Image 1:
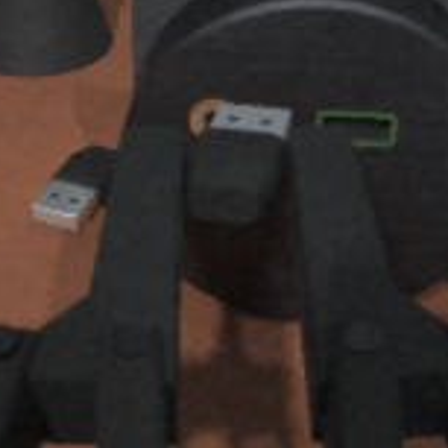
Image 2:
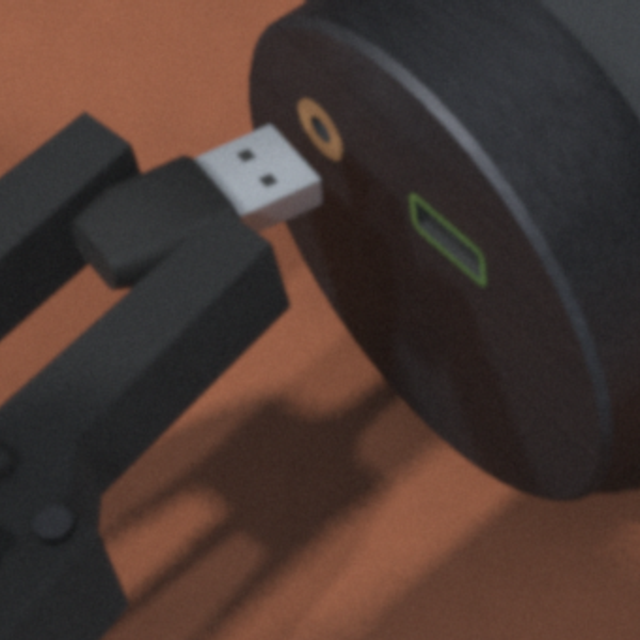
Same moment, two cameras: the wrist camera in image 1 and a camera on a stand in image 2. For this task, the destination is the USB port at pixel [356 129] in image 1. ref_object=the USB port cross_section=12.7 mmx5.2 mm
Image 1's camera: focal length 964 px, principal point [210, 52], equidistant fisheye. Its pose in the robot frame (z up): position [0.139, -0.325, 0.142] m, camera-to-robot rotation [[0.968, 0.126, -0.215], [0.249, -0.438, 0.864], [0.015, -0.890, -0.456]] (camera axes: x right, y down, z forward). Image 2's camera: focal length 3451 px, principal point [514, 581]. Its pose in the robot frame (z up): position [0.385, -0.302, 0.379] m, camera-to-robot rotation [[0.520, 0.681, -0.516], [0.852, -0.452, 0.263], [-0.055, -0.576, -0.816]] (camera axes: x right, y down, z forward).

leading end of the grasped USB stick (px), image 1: [255, 118]
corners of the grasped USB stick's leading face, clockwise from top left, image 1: [220, 102], [291, 109], [289, 133], [220, 126]
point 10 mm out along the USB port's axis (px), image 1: [358, 159]
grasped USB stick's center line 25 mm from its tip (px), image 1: [227, 190]
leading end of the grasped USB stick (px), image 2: [296, 163]
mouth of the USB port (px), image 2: [447, 239]
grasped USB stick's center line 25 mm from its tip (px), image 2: [123, 241]
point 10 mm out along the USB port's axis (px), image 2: [386, 281]
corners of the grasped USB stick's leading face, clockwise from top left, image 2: [271, 122], [321, 178], [323, 204], [272, 148]
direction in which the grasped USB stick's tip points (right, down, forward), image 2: [0.83, -0.43, 0.36]
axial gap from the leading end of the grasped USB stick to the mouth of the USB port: 9 mm
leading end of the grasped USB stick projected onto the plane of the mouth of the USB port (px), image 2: [353, 126]
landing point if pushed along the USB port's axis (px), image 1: [257, 91]
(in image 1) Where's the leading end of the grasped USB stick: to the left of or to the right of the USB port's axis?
left
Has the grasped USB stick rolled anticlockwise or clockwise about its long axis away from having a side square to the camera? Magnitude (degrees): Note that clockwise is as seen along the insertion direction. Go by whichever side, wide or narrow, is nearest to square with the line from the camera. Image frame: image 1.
anticlockwise, 17 degrees
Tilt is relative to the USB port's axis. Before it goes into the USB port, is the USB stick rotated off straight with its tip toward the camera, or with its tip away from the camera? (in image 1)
It's rotated with its tip away from the camera.
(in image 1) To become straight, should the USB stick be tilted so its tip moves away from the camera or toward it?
It should be tilted so its tip moves toward the camera.
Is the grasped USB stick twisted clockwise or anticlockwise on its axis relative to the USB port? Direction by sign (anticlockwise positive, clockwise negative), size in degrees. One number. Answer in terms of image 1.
1
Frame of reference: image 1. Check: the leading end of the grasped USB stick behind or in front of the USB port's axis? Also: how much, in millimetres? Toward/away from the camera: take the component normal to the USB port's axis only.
in front, 7 mm
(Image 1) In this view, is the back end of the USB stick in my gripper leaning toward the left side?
Yes
